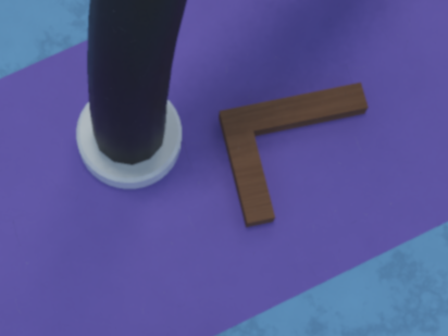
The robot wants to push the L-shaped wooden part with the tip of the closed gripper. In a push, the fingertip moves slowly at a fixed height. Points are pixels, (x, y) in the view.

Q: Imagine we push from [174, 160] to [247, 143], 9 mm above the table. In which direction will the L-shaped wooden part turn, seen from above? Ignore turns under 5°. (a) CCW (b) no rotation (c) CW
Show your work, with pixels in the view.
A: In the view, it goes mostly right.
The center of mass is at [276, 137].
The push's line passes through the center of mass.
Pushing right, through the center of mass, slides it with almost no turn.
Answer: b
